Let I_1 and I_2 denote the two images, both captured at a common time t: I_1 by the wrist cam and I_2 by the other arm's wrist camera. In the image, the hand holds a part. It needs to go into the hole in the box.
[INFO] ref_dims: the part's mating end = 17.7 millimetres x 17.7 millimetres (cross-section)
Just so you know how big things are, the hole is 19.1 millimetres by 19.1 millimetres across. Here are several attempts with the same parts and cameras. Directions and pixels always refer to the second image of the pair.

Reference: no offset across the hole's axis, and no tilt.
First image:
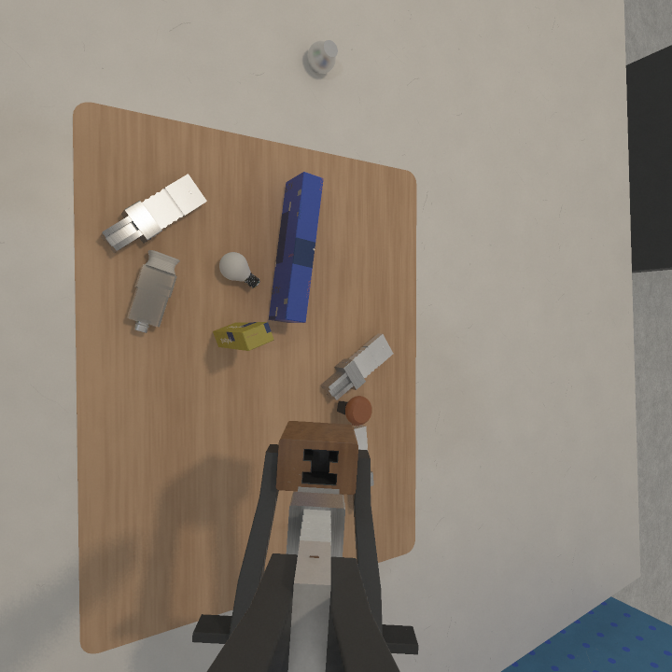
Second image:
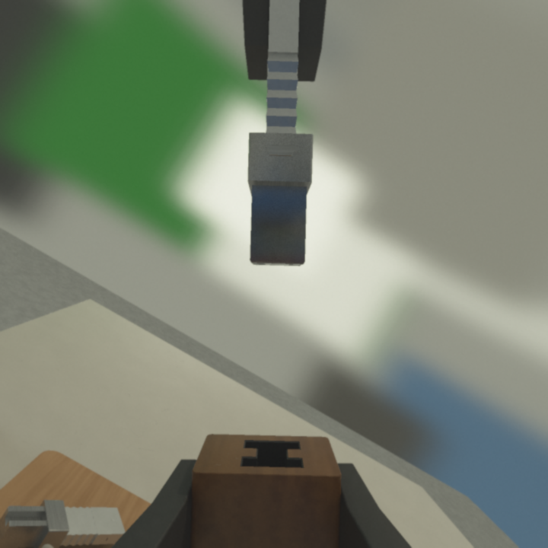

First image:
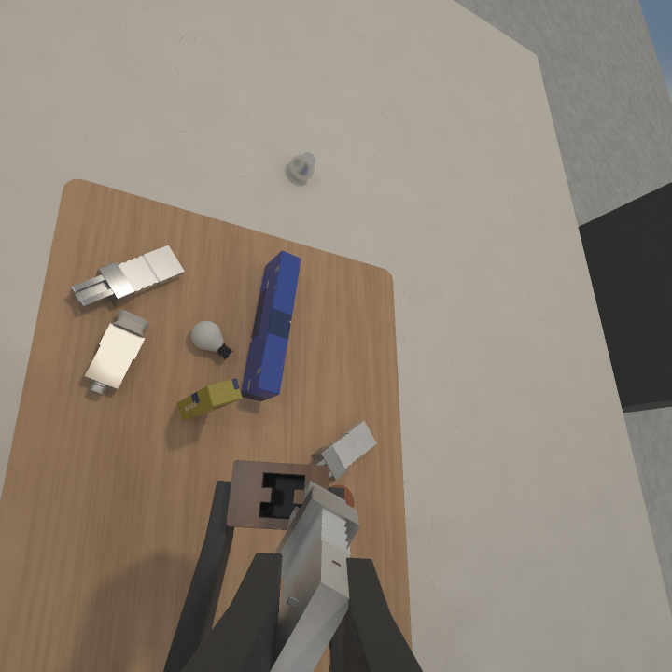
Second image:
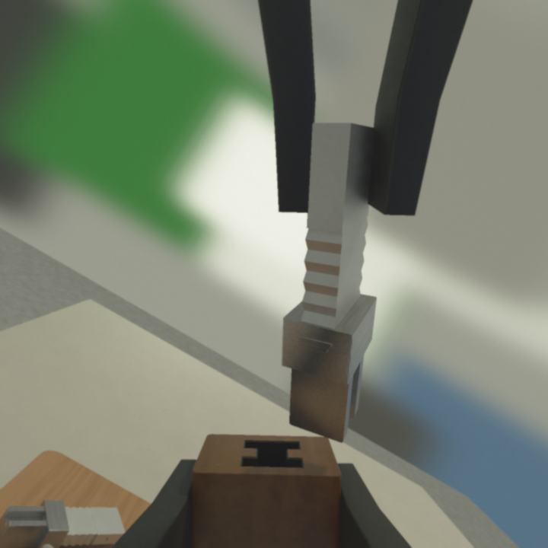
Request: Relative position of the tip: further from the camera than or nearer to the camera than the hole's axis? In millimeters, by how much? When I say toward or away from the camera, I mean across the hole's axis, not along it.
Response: 2.8 mm nearer
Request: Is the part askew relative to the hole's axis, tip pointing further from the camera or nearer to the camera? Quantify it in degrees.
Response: 20° further
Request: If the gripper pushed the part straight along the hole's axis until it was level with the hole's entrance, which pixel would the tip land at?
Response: (323, 459)
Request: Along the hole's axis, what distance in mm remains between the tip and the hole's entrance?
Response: 13.8 mm

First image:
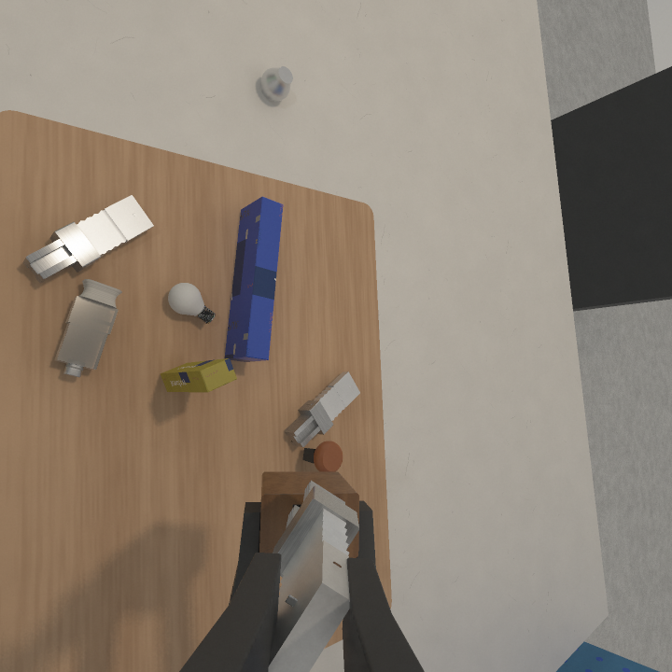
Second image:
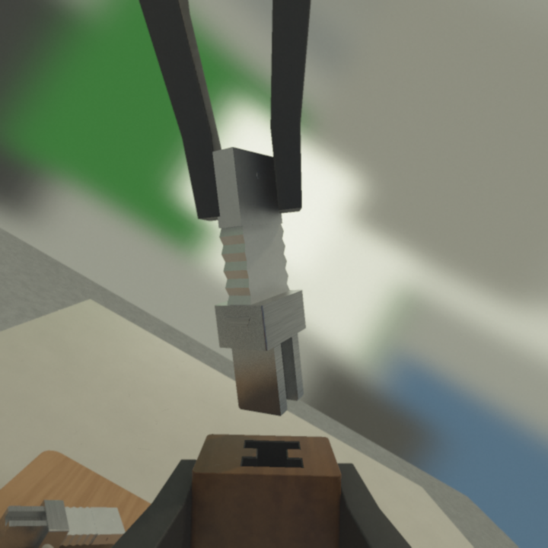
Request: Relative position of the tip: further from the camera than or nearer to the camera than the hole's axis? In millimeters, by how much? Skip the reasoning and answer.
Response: 11.6 mm further
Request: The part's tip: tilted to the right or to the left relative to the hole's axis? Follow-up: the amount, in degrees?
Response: 7° right
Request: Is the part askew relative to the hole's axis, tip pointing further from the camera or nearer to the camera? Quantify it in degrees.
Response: 7° further
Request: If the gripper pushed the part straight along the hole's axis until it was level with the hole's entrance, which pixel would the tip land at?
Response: (271, 438)
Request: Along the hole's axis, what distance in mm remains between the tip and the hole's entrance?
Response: 13.3 mm

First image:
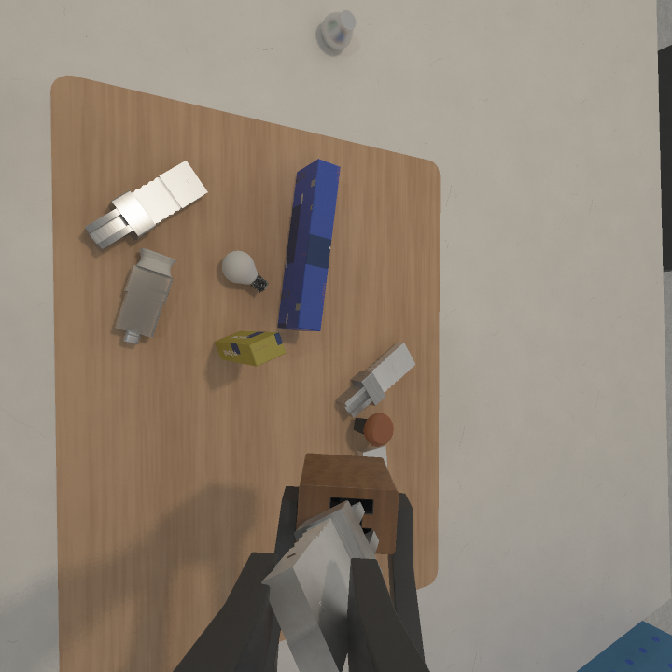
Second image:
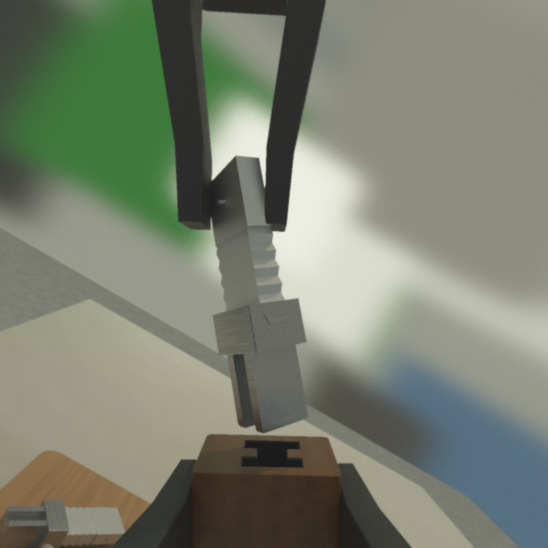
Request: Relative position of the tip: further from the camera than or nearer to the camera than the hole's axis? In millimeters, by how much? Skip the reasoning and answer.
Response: 0.0 mm
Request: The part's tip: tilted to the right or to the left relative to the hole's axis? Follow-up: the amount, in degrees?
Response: 11° right
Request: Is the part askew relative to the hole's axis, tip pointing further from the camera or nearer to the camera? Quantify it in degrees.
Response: 7° nearer
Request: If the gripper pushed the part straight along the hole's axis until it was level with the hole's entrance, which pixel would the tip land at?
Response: (272, 452)
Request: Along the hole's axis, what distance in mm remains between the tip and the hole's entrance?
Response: 10.3 mm

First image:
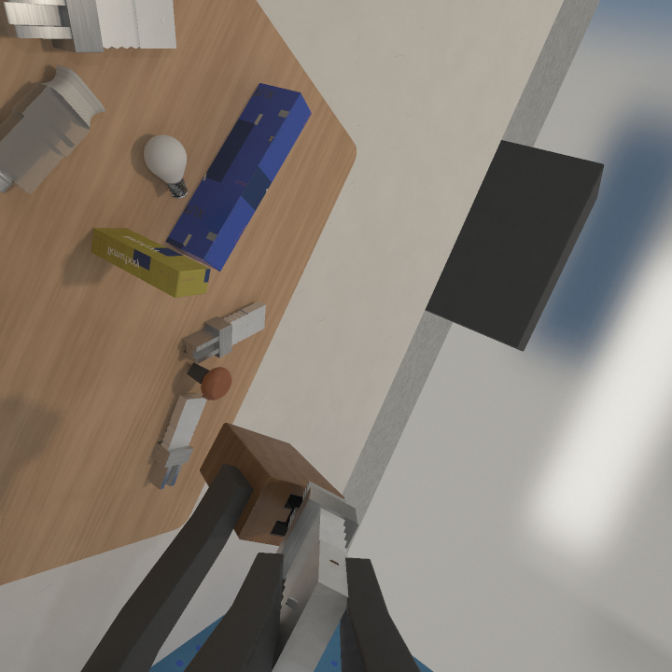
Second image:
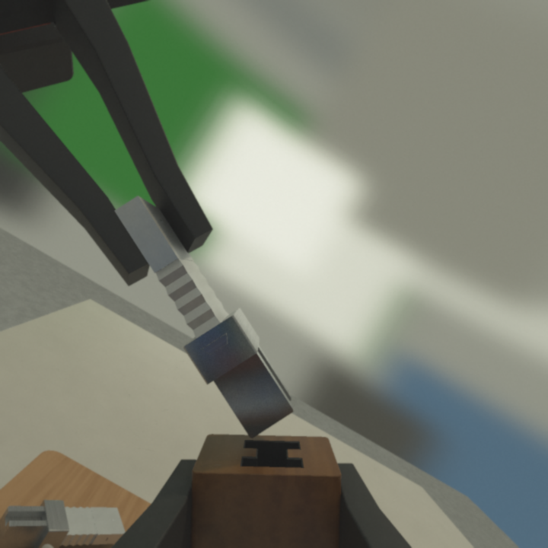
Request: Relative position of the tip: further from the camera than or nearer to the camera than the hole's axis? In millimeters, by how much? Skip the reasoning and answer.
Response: 10.5 mm further
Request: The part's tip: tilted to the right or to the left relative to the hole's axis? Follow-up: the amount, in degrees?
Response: 34° right
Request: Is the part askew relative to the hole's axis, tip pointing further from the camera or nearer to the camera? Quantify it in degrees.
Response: 1° further
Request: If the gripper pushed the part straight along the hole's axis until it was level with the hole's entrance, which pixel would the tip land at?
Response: (272, 440)
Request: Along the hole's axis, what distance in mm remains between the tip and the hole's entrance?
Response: 8.7 mm
